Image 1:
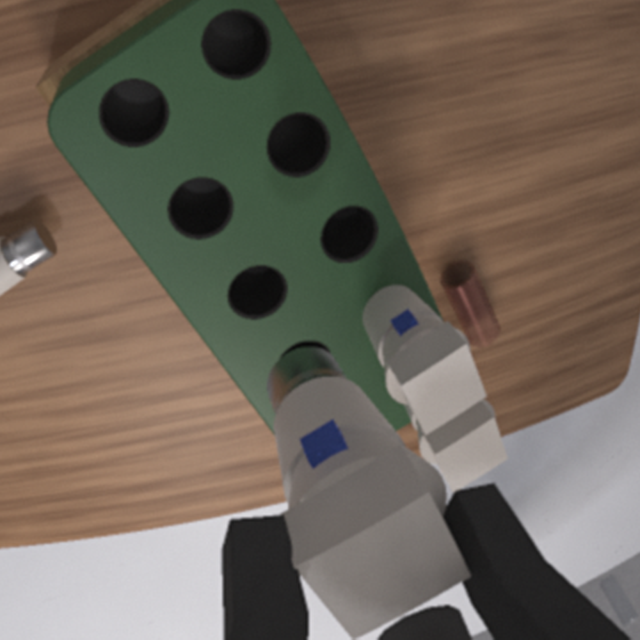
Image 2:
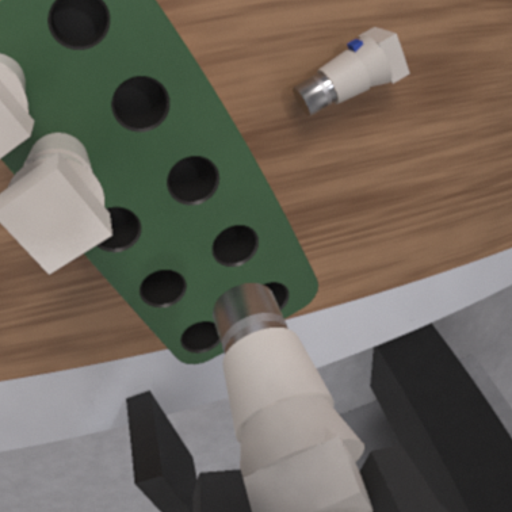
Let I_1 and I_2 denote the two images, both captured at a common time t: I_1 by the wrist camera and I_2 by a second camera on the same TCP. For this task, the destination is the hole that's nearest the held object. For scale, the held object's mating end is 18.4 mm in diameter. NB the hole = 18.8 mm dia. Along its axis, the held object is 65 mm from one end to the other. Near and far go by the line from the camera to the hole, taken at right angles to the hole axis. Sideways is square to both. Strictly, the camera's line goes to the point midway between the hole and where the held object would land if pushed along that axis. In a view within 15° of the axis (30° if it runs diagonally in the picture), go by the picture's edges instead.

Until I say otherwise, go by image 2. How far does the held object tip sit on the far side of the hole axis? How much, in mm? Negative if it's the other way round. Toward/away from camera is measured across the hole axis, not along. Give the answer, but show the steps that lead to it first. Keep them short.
Image 2: tip at [242, 304], hole at [193, 181]
Image 1: tip at [303, 379], hole at [257, 292]
Let g be the gap along the axis, d the offset away from image 2's camera, and s the offset to the right in image 2
s ≈ -2.6 mm
In image 2 it looks 37.7 mm out along the axis: 0.46 g + 0.89 d + 0.01 s = 37.7
In image 1 it looks 23.8 mm out along the axis: 0.53 g - 0.85 d + 0.03 s = 23.8
Solving: g = 61.8 mm, d = 10.4 mm
Final answer: 10.4

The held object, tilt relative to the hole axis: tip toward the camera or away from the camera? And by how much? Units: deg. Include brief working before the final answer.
Tip at [242, 304]
50 mm back along its center line: [299, 462]
If it were straight, that would be at [299, 449]
The difference has a component of 14.1 px away from the camera
At about 2.04 px/mm, that's 14.1 / 2.04 = 6.9 mm
Its rear end leans asin(6.9 / 50) = 8° that way, so its tip points toward the camera
Final answer: toward, 8°

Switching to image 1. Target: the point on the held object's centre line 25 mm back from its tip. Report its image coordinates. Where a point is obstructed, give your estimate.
[329, 437]

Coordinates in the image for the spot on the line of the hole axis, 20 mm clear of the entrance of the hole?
[271, 324]

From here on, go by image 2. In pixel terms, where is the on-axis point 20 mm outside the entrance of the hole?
[205, 205]

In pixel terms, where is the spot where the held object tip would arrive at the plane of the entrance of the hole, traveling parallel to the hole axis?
[197, 204]

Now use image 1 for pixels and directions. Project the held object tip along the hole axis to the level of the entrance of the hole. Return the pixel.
[253, 265]
